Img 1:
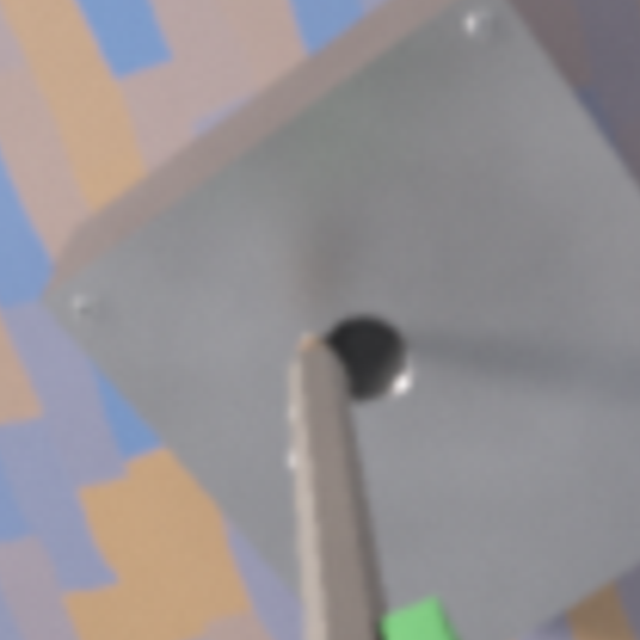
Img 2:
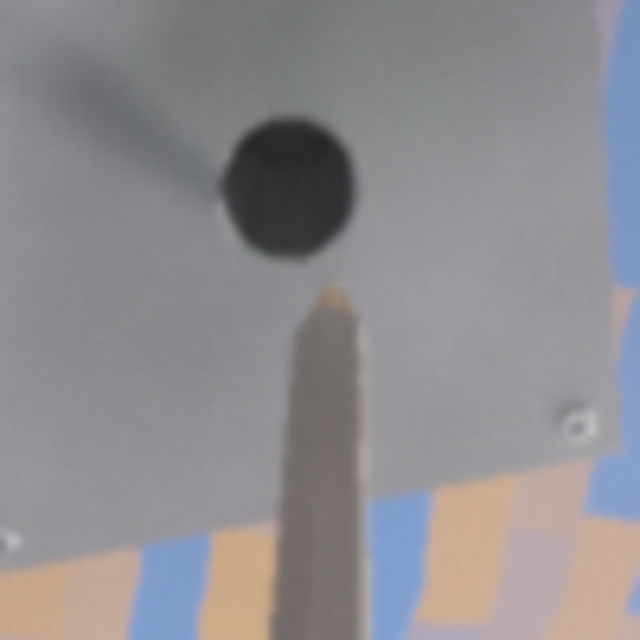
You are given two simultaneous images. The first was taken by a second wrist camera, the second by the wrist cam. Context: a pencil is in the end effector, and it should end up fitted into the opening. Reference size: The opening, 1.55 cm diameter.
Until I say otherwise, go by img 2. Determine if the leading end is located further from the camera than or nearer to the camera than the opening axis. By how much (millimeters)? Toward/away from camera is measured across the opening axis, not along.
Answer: 9 mm further
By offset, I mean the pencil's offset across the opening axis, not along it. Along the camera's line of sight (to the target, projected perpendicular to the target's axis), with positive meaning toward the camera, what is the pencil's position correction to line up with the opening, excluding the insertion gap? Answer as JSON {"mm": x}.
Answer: {"mm": 9}
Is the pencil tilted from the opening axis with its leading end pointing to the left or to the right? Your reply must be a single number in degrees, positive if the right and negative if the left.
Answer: 3
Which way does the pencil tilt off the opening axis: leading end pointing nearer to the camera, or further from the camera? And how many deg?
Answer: 2° nearer
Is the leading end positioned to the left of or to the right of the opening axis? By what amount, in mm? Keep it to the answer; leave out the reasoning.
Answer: 5 mm right
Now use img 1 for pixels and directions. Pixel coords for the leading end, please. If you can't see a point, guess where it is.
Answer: [311, 332]
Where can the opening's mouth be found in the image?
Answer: [362, 360]
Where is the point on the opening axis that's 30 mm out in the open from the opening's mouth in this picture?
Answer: [373, 447]
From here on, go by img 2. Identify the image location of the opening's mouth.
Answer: [288, 192]
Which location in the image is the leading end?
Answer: [333, 281]
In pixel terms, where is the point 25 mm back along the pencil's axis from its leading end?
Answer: [330, 378]
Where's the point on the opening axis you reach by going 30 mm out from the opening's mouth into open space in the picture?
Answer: [290, 293]
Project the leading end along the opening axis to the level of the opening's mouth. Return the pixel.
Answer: [333, 273]
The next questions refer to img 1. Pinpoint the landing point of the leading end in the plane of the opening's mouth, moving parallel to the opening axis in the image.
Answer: [311, 327]
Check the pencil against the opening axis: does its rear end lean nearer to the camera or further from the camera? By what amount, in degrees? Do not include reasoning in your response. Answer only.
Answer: 3° nearer
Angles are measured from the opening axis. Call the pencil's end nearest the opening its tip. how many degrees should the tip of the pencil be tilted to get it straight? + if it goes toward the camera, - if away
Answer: +3°
